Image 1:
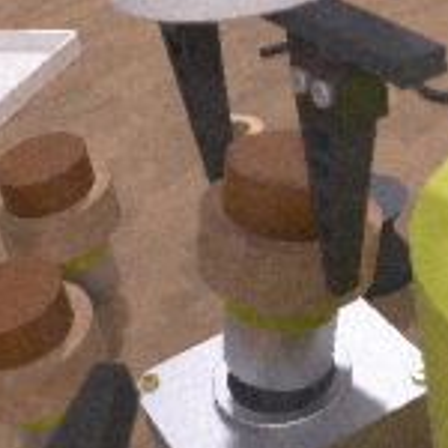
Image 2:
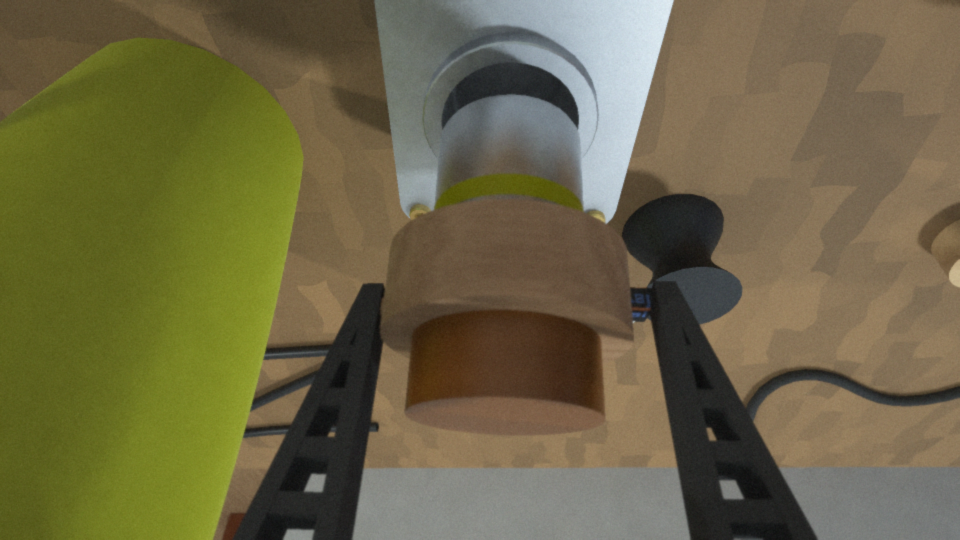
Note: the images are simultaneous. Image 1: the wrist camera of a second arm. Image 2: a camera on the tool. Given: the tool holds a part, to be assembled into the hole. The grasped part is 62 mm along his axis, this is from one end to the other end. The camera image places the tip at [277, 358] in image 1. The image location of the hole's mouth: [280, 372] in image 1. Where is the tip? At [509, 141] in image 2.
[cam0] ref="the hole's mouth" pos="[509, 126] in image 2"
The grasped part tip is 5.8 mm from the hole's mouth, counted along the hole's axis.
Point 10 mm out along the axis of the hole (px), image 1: [275, 347]
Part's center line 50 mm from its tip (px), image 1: [291, 200]
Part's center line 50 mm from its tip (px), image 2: [505, 355]
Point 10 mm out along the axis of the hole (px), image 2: [509, 152]
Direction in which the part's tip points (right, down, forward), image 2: [0.04, -0.90, 0.43]
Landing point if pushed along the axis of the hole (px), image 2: [509, 126]
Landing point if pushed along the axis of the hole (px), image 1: [280, 372]
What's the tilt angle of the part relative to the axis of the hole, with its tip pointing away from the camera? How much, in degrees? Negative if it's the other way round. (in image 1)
-5
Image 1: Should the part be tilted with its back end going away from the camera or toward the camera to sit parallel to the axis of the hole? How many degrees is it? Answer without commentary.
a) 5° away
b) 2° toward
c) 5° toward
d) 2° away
c
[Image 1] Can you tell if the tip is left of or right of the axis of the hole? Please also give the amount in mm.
0 mm
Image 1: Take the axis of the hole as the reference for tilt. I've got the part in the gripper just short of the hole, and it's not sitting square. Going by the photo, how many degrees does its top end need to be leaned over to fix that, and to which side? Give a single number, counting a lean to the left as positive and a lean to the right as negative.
14°
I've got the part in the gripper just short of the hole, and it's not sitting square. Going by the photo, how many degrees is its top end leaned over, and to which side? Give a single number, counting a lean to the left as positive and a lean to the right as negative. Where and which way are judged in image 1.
-14°
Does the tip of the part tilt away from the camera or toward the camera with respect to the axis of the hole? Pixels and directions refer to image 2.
Toward
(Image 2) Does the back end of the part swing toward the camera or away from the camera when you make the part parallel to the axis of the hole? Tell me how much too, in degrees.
Toward, 15°
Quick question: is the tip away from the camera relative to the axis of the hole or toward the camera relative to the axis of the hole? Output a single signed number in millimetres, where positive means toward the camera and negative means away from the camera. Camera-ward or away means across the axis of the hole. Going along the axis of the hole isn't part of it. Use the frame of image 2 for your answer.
0
